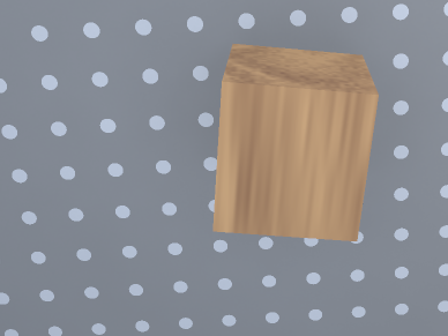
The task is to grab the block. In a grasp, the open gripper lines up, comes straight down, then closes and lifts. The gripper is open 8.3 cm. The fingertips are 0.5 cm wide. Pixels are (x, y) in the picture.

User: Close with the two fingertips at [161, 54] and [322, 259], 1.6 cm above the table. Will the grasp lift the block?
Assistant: No.
